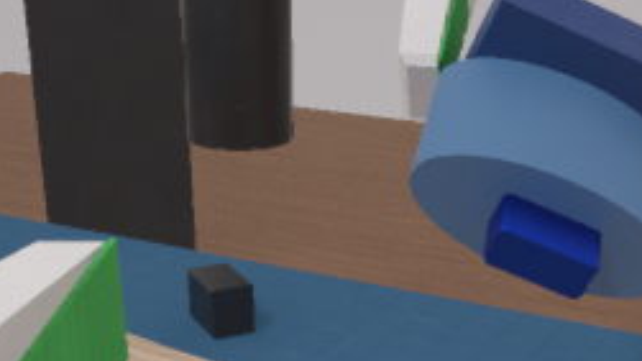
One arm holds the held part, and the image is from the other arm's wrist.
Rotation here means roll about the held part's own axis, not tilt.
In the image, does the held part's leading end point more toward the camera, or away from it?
Toward
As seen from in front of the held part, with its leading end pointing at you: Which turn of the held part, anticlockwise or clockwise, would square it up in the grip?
Anticlockwise
